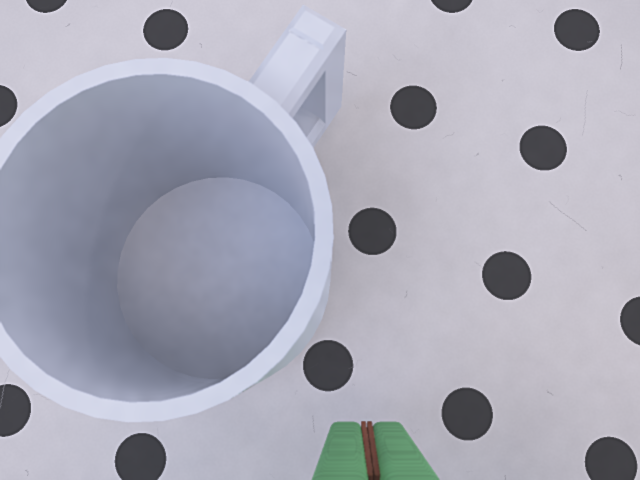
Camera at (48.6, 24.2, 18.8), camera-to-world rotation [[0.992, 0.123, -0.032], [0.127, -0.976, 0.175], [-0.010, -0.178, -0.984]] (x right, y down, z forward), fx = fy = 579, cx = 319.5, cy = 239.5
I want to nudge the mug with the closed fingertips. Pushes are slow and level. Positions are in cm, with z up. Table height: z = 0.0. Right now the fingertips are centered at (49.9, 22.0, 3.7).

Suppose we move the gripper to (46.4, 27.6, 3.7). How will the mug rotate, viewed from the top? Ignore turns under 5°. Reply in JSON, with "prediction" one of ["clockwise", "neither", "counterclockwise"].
{"prediction": "counterclockwise"}
